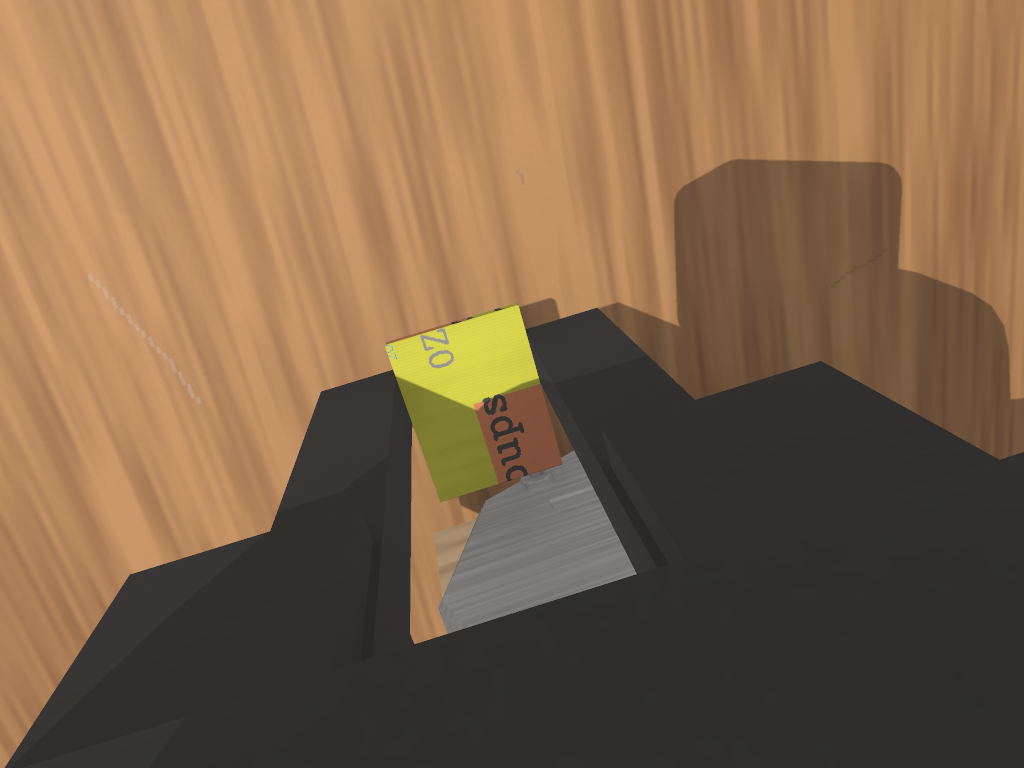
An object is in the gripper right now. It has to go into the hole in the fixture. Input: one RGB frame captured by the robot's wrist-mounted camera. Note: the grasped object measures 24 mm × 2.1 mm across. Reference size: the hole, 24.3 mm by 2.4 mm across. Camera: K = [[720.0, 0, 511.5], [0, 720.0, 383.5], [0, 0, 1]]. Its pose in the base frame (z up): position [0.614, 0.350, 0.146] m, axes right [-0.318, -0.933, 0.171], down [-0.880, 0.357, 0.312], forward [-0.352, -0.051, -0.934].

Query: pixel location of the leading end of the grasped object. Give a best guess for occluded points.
[501, 481]
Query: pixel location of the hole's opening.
[614, 482]
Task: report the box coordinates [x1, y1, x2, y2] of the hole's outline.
[550, 459, 678, 506]
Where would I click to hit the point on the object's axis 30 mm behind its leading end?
[454, 334]
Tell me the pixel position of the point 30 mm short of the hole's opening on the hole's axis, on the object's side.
[576, 333]
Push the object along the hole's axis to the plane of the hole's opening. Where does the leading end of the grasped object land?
[507, 501]
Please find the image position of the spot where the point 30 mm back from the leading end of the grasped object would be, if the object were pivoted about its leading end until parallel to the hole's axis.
[454, 334]
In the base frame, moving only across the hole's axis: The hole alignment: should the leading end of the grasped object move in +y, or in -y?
-y
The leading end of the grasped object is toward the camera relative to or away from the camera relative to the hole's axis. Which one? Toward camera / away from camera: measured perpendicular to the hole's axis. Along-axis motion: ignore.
away
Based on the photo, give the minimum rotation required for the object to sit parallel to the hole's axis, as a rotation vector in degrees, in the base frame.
[0, 0, 0]
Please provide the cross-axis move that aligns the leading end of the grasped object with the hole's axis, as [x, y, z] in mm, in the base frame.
[-1.1, -19.7, 5.9]
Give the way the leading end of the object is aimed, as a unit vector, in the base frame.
[-1.00, 0.06, 0.00]
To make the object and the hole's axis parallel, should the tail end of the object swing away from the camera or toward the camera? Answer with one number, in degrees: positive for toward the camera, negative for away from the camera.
0.0
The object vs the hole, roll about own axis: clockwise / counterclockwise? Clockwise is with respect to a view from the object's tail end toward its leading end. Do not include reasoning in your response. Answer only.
clockwise
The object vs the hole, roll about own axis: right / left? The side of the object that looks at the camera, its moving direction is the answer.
left
